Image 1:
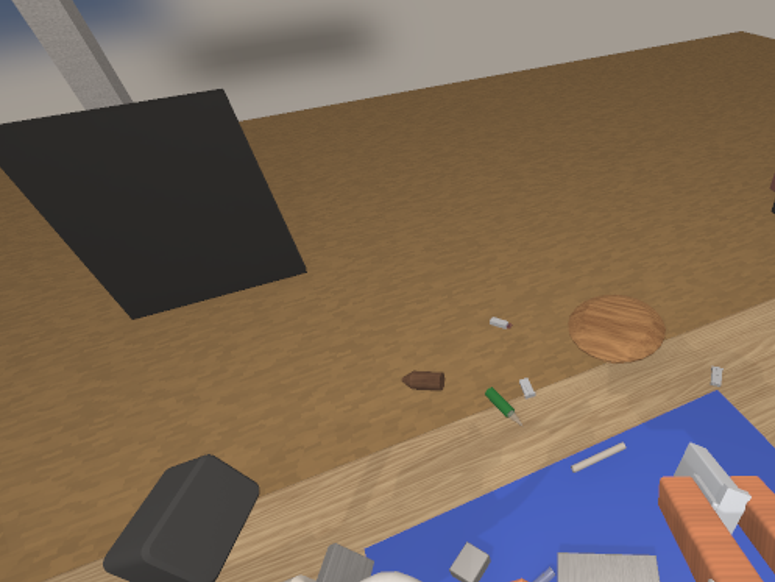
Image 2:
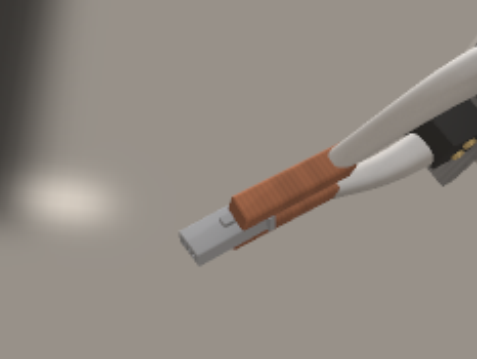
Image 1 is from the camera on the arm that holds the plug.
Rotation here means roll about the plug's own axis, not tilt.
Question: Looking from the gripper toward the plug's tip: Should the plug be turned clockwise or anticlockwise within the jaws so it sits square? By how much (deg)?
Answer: 22 degrees anticlockwise
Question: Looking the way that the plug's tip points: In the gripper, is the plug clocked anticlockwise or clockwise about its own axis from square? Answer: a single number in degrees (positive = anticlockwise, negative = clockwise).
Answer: -22
